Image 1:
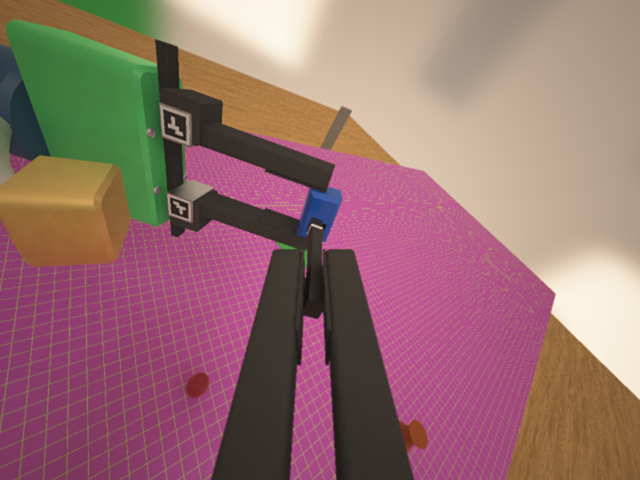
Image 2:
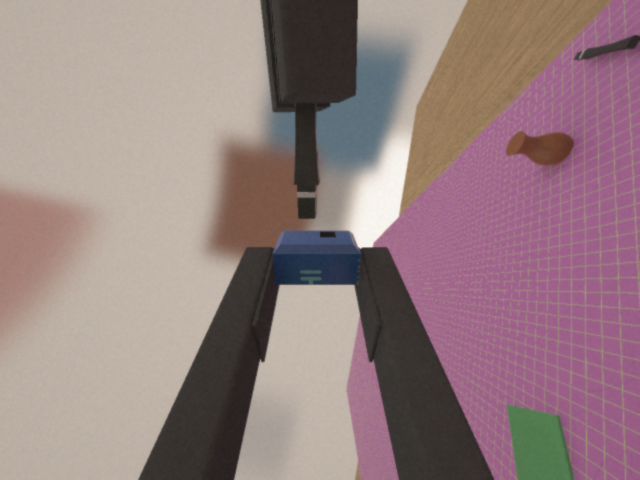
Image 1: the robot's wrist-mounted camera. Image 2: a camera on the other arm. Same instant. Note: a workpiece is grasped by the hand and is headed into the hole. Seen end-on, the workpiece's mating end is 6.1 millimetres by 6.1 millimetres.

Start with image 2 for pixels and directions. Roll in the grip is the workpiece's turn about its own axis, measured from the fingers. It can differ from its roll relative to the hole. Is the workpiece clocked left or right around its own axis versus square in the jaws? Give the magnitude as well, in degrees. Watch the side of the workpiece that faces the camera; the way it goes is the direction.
left, 22°
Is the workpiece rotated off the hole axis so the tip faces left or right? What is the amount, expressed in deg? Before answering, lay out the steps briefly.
Tip at [307, 216]
30 mm back along its center line: [306, 124]
If it were straight, that would be at [306, 124]
The difference has a component of 0.0 px right
At about 3.2 px/mm, that's 0.0 / 3.2 = 0.0 mm
Its rear end leans asin(0.0 / 30) = 0° that way
Final answer: 0°
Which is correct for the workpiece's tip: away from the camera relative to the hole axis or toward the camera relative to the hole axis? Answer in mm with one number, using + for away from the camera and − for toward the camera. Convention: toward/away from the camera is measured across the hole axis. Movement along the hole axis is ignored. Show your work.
Image 2: tip at [307, 216], hole at [327, 234]
Image 1: tip at [314, 222], hole at [320, 227]
Let g be the gap along the axis, d the offset away from image 2's camera, and s the offset to the right in image 2
s ≈ -7.7 mm
In image 2 it looks 6.4 mm out along the axis: 0.92 g + 0.38 d + 0.02 s = 6.4
In image 1 it looks -2.9 mm across the axis (right is positive): 0.95 d - 0.32 s = -2.9
Solving: g = 9.5 mm, d = -5.6 mm
Final answer: -5.6
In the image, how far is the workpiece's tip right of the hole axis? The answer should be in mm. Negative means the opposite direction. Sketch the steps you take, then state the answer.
Tip at [307, 216], hole at [327, 234]
Gap along the axis ≈ 9.5 mm
Pushed straight in, it lands at [308, 240]
Its miss has a component of 19.5 px left
Scale that way ≈ 2.53 px/mm
Offset = 19.5 / 2.53 = 7.7 mm
Final answer: -7.7
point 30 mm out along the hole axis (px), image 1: [320, 259]
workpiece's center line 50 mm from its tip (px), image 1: [313, 292]
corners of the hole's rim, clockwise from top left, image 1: [316, 221], [326, 224], [323, 233], [313, 230]
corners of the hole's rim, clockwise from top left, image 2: [319, 231], [335, 231], [336, 237], [320, 237]
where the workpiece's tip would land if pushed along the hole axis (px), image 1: [315, 214]
